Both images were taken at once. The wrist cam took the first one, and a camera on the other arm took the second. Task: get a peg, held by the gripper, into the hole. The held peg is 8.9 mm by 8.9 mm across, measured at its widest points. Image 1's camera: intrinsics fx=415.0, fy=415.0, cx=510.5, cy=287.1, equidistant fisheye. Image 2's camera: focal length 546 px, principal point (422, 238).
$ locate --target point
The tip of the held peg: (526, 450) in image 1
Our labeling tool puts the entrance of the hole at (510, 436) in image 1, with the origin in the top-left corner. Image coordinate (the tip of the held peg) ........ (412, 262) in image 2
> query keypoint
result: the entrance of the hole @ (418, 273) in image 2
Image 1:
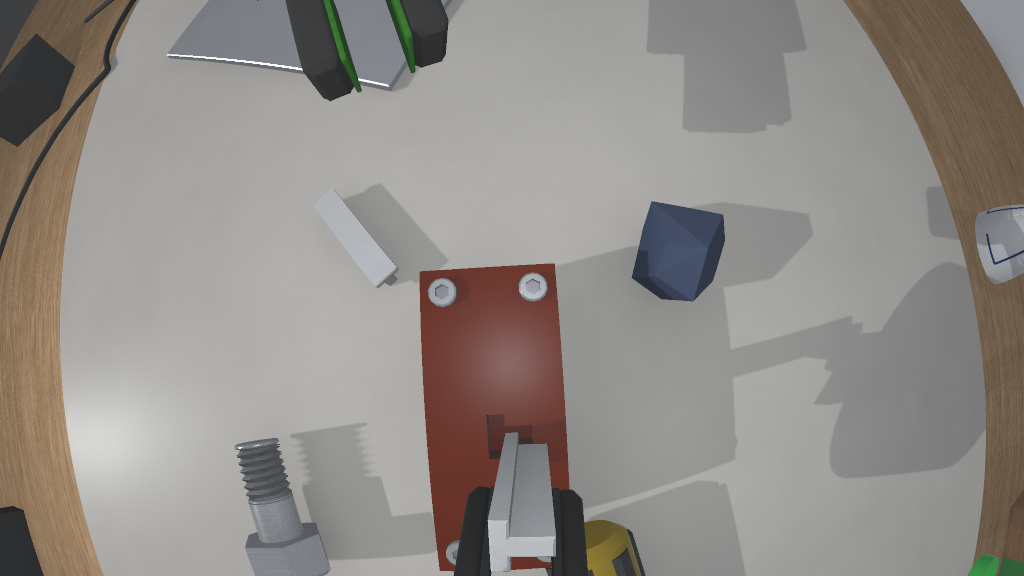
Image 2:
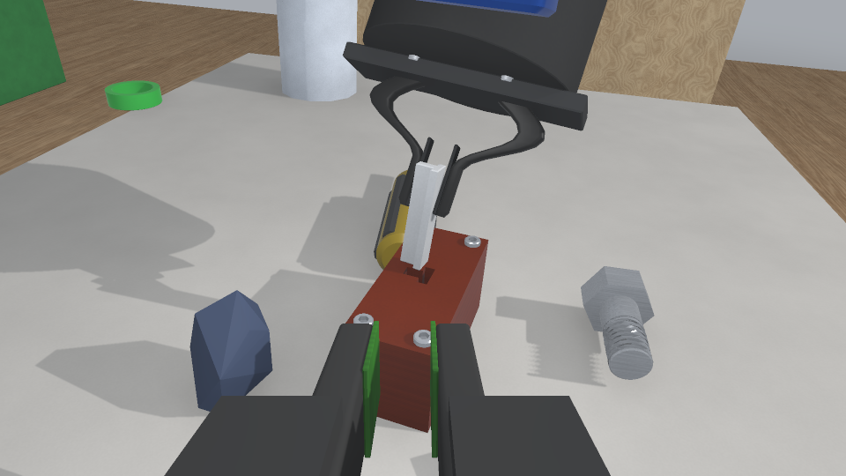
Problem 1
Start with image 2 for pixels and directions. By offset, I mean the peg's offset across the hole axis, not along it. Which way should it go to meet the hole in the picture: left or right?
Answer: Right

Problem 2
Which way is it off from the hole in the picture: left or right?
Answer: Left

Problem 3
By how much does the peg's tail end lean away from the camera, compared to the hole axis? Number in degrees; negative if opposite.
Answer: +7

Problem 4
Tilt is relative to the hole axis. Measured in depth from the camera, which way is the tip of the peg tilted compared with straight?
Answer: Toward the camera

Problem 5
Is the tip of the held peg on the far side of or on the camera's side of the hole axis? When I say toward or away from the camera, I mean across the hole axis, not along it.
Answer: Far side

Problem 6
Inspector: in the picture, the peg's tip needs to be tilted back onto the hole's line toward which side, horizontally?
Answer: Right

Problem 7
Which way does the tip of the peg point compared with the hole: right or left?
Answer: Left

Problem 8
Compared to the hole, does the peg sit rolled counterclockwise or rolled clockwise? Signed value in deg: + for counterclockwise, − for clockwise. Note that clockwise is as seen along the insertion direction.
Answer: -2
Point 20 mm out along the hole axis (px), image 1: (510, 455)
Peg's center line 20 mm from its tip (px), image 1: (525, 490)
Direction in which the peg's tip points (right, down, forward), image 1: [0.05, 0.03, 1.00]
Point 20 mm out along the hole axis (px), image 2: (421, 227)
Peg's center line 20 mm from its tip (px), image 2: (421, 213)
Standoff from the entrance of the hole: 2 mm
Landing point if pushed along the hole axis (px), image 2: (412, 266)
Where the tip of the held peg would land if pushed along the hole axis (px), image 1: (526, 449)
